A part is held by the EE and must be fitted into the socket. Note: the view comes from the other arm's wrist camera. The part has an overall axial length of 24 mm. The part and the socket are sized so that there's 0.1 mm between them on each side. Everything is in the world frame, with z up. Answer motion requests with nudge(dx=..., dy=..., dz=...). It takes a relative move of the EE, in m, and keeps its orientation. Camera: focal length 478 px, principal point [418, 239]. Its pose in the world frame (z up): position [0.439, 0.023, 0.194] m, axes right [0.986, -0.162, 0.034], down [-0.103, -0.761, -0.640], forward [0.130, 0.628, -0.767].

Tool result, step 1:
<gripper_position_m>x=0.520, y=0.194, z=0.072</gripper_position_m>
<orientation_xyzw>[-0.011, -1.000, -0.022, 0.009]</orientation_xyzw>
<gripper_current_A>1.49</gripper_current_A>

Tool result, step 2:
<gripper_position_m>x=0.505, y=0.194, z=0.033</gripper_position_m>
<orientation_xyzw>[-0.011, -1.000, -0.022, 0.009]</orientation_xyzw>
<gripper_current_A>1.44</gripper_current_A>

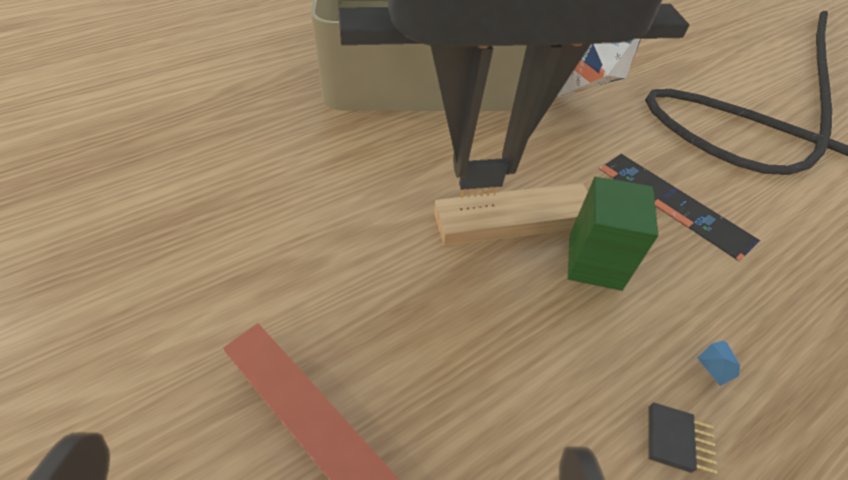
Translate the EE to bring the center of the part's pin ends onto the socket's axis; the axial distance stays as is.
nudge(dx=0.000, dy=-0.002, dz=0.000)
